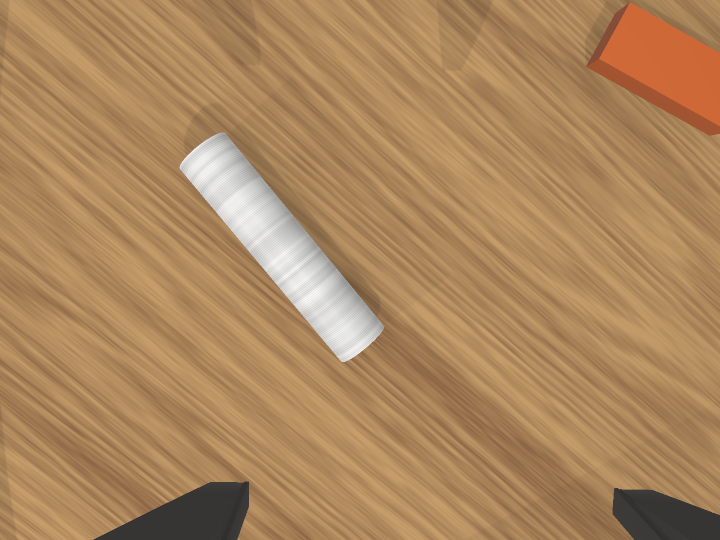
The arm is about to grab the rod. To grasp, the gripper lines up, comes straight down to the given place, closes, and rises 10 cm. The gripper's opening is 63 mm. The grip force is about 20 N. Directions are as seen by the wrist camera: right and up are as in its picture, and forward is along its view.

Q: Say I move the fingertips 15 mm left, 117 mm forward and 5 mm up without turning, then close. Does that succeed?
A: No.

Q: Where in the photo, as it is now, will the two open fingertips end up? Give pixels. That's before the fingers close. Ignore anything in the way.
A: [267, 361] and [437, 364]

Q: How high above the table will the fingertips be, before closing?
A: 12 mm
